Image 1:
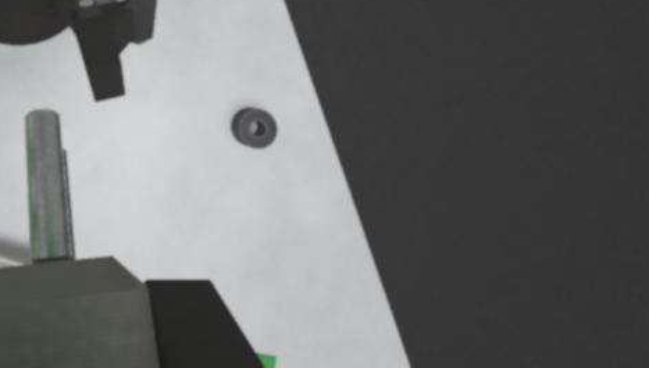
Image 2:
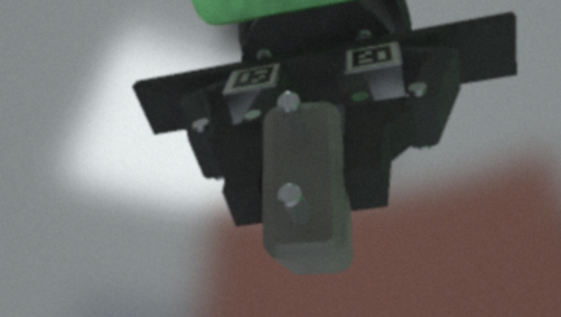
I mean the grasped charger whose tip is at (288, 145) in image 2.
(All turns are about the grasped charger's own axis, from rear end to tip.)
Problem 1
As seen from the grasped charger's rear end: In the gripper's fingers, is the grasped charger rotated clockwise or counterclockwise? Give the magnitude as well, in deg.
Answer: counterclockwise, 3°
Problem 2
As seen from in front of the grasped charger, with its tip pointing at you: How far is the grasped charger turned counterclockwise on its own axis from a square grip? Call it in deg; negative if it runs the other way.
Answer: -3
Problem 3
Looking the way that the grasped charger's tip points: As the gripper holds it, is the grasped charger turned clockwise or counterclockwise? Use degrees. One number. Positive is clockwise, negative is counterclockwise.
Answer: -3
